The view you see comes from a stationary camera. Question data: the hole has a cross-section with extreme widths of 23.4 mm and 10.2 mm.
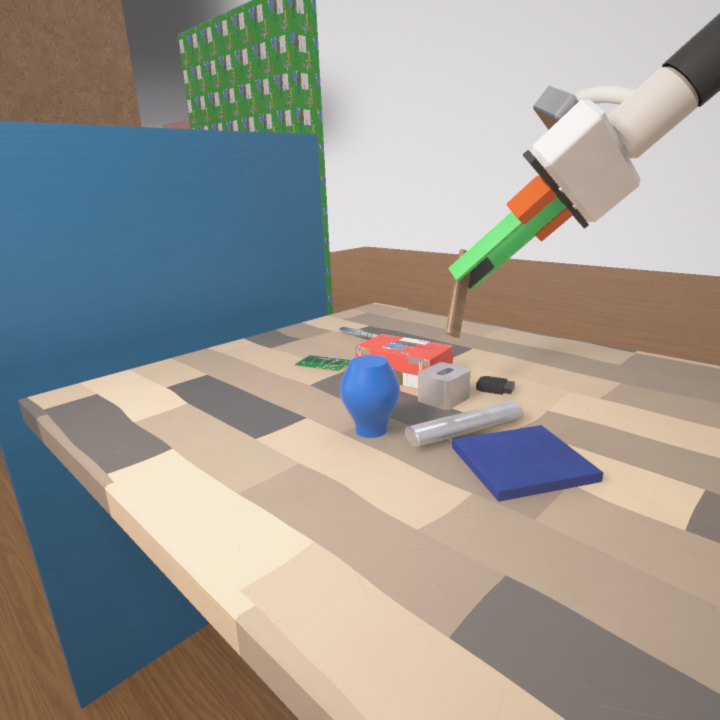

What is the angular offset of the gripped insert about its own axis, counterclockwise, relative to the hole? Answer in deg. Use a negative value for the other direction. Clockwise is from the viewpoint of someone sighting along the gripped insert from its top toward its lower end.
0

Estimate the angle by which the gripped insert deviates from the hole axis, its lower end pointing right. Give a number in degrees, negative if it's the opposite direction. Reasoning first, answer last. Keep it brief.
Lower end at (452, 335)
50 mm back along its center line: (460, 287)
If it were straight, that would be at (453, 285)
The difference has a component of 7.3 px right
At about 1.04 px/mm, that's 7.3 / 1.04 = 7.0 mm
Its top leans asin(7.0 / 50) = 8° that way, so its lower end points left
Final answer: -8

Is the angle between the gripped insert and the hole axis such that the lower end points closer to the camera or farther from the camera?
closer
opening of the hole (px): (445, 371)
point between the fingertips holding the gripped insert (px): (460, 279)
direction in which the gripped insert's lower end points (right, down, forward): [-0.19, 0.97, -0.13]
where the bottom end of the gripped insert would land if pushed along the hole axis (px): (451, 372)
